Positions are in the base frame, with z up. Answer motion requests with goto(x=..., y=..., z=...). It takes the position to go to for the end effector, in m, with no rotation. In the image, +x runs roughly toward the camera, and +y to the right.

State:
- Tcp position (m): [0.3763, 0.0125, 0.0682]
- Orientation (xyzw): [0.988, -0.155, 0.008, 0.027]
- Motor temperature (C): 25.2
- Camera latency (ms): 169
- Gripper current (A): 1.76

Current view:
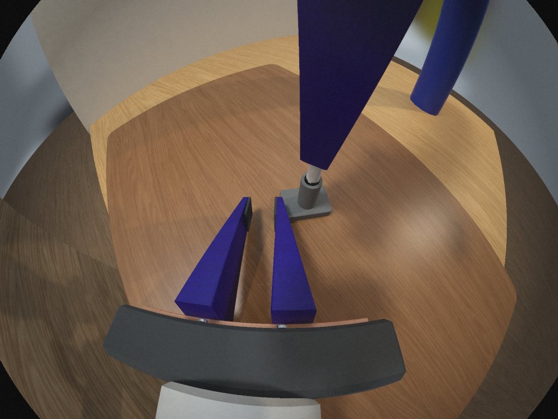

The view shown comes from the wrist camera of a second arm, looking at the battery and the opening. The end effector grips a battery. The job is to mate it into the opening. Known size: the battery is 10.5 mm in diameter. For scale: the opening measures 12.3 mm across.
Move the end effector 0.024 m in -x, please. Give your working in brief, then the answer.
Now at [0.3763, 0.0125, 0.0682]
Move by [-0.0240, 0.0000, 0.0000]
x: 0.3763 - 0.0240 = 0.3523
y: 0.0125 + 0.0000 = 0.0125
z: 0.0682 + 0.0000 = 0.0682
So: goto(x=0.3523, y=0.0125, z=0.0682)
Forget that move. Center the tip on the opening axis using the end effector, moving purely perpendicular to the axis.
goto(x=0.3768, y=0.0122, z=0.0682)
